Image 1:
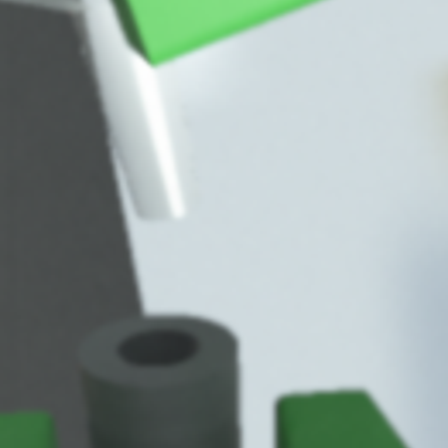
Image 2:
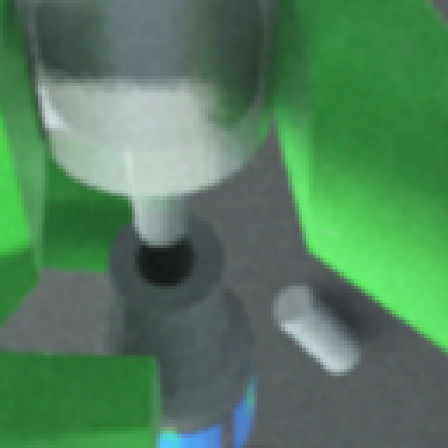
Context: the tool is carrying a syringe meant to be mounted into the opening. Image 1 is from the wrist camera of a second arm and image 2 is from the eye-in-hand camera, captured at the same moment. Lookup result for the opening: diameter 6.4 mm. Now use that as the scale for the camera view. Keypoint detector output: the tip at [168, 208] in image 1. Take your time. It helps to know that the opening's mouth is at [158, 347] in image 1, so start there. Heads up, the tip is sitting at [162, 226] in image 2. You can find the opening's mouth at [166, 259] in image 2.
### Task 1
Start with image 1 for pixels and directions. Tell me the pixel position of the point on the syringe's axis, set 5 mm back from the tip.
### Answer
[150, 135]
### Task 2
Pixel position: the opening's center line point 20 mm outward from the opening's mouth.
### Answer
[134, 62]
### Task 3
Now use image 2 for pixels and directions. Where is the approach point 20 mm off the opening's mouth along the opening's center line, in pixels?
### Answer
[153, 161]
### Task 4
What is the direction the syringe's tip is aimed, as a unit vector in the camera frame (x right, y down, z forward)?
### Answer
[-0.02, 0.73, 0.68]
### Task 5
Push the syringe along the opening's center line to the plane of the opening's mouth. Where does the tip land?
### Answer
[167, 272]
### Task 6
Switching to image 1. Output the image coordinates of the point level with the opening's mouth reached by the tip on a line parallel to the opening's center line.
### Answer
[178, 344]
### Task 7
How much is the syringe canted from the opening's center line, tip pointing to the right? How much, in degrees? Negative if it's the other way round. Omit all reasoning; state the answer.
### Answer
10.2
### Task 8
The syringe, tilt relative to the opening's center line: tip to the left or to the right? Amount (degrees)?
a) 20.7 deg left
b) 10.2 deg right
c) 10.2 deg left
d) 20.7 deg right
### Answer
b
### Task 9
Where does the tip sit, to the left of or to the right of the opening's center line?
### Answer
right
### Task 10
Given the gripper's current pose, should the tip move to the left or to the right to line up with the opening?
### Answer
left
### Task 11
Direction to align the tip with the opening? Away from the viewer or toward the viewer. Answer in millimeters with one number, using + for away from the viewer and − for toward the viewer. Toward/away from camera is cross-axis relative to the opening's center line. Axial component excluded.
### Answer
-0.3
